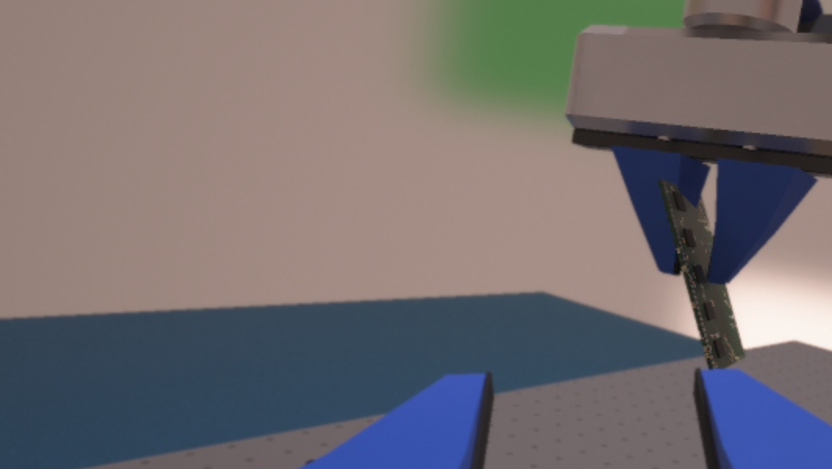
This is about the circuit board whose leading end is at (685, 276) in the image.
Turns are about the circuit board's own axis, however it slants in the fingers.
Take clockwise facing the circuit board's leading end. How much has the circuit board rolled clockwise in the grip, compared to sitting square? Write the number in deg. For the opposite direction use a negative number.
-26

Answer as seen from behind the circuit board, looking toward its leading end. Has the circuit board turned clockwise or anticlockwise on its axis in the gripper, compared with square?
Clockwise

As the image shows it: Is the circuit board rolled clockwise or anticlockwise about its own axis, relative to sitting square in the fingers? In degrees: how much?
26° anticlockwise

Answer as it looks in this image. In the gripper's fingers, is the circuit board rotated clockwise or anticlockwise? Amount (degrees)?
26° anticlockwise
